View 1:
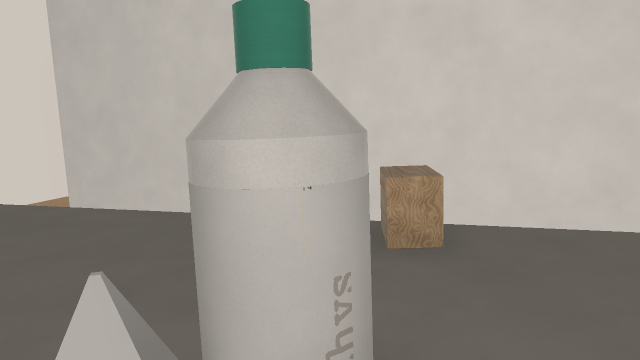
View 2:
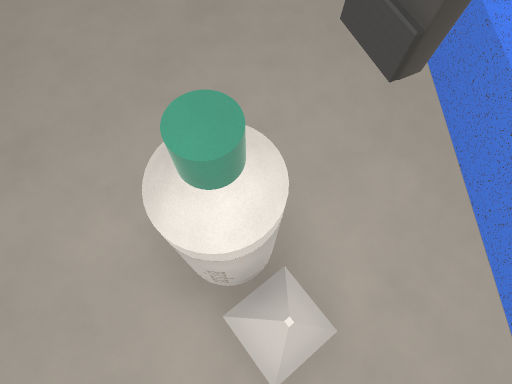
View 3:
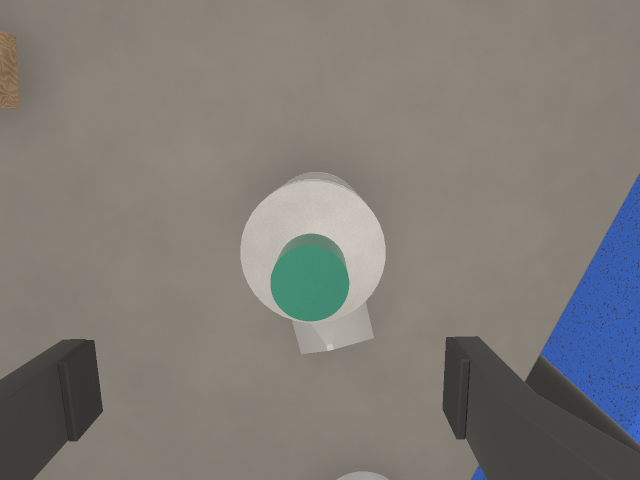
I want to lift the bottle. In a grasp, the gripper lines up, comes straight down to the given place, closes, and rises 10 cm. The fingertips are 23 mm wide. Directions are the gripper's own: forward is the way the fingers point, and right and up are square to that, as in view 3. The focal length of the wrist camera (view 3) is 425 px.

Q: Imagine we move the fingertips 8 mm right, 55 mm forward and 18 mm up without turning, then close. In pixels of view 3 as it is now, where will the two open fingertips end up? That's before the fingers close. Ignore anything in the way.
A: (184, 267) and (429, 265)

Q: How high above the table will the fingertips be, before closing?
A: 129 mm

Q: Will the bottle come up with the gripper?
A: Yes

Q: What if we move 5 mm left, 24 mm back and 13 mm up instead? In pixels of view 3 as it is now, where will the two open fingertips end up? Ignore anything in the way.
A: (16, 376) and (451, 373)
